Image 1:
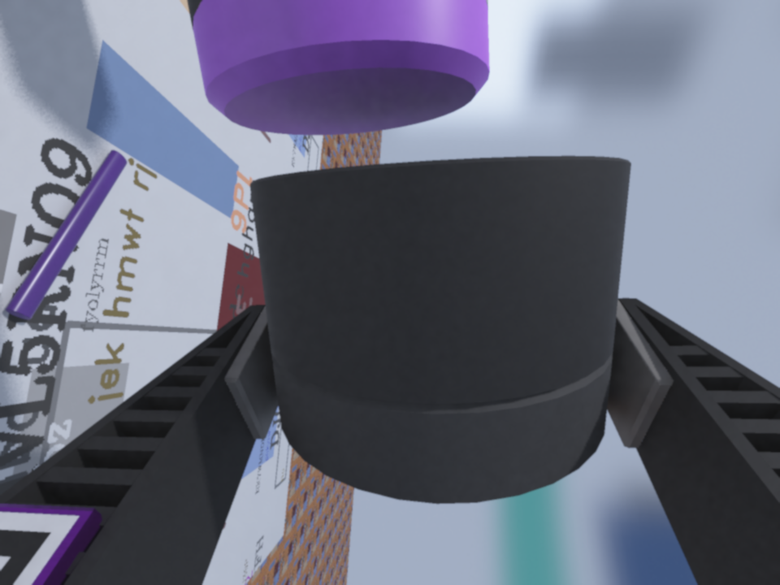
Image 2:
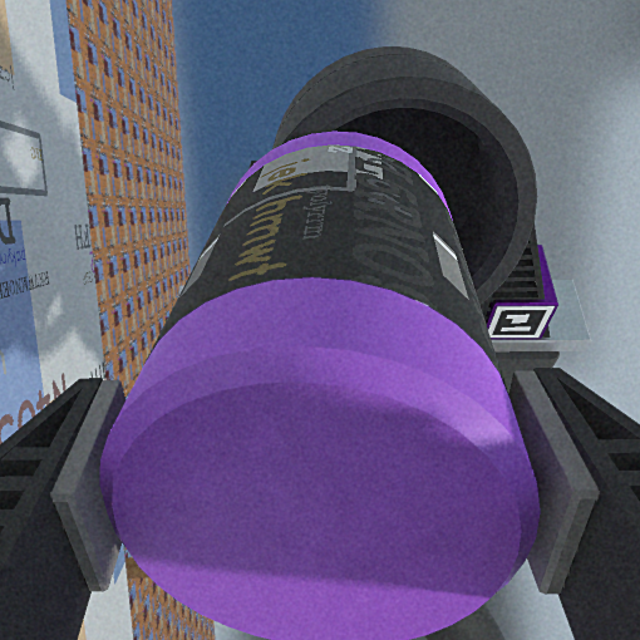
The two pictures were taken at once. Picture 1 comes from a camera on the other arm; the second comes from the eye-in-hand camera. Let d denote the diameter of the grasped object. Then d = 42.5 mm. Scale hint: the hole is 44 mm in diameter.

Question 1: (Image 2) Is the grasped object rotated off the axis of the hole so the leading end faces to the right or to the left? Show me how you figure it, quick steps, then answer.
Leading end at (334, 244)
50 mm back along its center line: (317, 424)
If it were straight, that would be at (337, 424)
The difference has a component of 19.4 px to the left
At about 8.42 px/mm, that's 19.4 / 8.42 = 2.3 mm
Its tail end leans asin(2.3 / 50) = 3° that way, so its leading end points to the right
Final answer: Right
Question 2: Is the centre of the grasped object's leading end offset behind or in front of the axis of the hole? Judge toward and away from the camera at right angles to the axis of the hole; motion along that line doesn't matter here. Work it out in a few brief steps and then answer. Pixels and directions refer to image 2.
Image 2: leading end at (334, 244), hole at (393, 224)
Image 1: leading end at (353, 111), hole at (429, 177)
Let g be the gap along the axis, d the offset away from image 2's camera, and s the offset to the right in image 2
s ≈ -11.7 mm
In image 2 it looks 0.7 mm out along the axis: 0.4 g + 0.91 d + 0.11 s = 0.7
In image 1 it looks 10.7 mm out along the axis: 1.0 g + 0.05 d - 0.01 s = 10.7
Solving: g = 10.7 mm, d = -2.5 mm
Final answer: In front
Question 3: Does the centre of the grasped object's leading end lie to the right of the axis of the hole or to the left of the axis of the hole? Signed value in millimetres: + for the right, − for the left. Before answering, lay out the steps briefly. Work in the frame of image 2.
Leading end at (334, 244), hole at (393, 224)
Gap along the axis ≈ 10.8 mm
Pushed straight in, it lands at (333, 222)
Its miss has a component of 59.0 px to the left
Scale that way ≈ 5.02 px/mm
Offset = 59.0 / 5.02 = 11.8 mm
Final answer: -11.8
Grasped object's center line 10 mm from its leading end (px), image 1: (345, 41)
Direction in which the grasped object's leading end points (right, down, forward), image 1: [0.09, 0.97, 0.23]
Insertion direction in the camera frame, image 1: [0.05, 0.97, 0.24]
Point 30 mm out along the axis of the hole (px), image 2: (410, 299)
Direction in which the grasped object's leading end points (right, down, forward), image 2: [0.13, -0.57, 0.81]
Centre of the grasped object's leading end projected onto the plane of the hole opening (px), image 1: (357, 181)
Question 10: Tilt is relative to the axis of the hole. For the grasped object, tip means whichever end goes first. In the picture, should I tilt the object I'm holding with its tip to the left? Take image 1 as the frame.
Yes
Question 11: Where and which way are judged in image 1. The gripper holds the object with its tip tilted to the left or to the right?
The tip is tilted to the right.
